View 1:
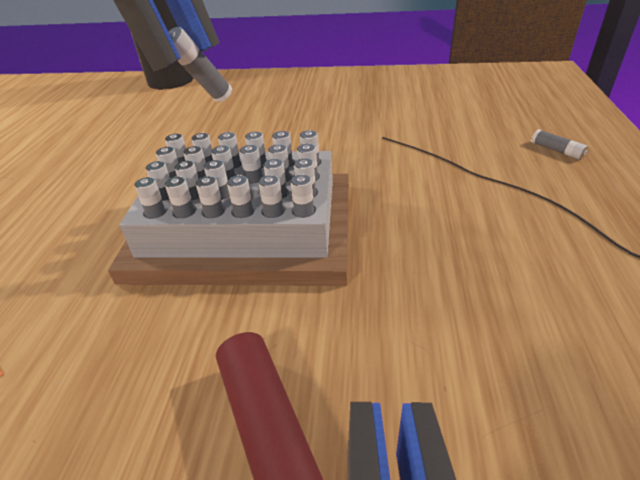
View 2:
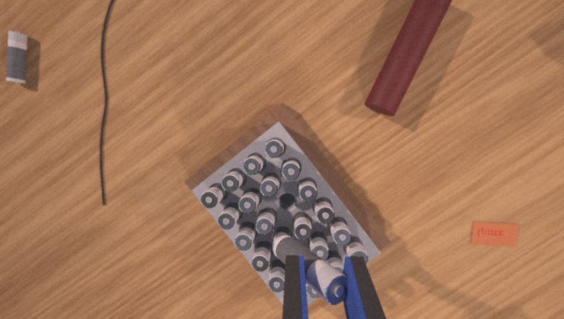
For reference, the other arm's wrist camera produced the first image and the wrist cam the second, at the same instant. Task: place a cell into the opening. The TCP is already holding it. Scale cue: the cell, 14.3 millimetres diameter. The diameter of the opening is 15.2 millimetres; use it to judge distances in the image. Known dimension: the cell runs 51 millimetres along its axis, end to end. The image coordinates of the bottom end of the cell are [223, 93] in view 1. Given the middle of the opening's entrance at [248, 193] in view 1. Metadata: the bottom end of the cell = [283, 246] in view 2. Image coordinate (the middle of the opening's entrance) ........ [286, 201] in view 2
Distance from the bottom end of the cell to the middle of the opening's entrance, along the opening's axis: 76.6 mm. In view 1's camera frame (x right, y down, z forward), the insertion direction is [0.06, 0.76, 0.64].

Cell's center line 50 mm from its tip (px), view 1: [171, 36]
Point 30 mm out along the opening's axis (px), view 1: [242, 158]
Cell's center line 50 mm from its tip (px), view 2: [338, 289]
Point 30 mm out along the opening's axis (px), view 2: [285, 211]
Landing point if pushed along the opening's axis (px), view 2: [286, 210]
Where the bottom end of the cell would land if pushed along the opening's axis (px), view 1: [242, 189]
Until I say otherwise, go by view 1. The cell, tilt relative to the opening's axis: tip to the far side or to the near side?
Far side
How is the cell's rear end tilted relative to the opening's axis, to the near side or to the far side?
Near side
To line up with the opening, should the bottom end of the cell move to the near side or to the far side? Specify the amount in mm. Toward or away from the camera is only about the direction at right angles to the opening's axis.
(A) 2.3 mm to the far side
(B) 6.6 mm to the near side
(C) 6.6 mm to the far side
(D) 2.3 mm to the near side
B
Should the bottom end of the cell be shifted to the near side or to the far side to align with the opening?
Near side
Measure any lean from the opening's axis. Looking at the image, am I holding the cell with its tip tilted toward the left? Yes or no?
No
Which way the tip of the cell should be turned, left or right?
It should be turned to the left.
